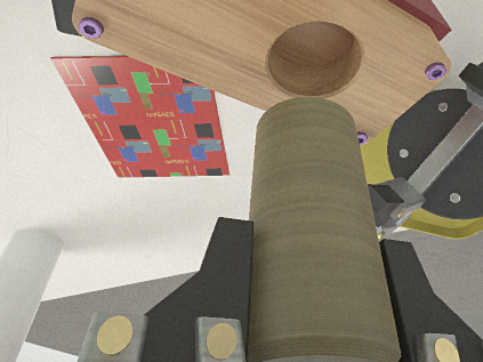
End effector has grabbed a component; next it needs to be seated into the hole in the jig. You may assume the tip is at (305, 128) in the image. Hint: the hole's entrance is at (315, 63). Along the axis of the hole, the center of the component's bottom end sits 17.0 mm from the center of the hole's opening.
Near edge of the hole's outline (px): (311, 23)
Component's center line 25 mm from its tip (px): (309, 205)
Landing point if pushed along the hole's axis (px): (302, 89)
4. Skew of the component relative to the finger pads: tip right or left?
Right
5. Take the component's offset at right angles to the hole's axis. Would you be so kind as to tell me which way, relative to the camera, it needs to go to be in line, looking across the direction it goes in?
Toward the camera
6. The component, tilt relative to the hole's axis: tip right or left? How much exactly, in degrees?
1 deg right
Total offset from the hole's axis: 11.3 mm
